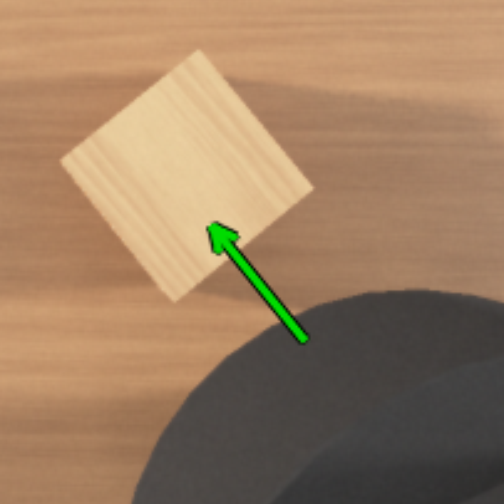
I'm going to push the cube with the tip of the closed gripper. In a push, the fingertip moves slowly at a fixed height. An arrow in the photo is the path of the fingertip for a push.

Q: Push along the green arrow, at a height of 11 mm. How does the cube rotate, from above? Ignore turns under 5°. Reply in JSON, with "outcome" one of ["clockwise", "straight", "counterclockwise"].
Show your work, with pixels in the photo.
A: The push goes from (303, 339) to (213, 228).
In the photo, it goes mostly up.
The center of mass is at (177, 176).
The push's line passes through the center of mass.
Pushing up, through the center of mass, slides it with almost no turn.
Answer: {"outcome": "straight"}
